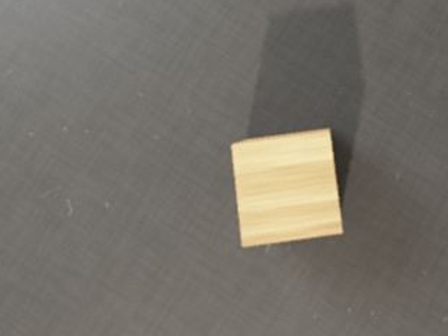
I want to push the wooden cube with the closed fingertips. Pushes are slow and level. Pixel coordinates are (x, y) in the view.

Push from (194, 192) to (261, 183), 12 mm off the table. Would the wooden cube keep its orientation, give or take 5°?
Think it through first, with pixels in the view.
In the view, it goes mostly right.
The center of mass is at (289, 182).
The push's line passes through the center of mass.
Pushing right, through the center of mass, slides it with almost no turn.
Answer: Yes
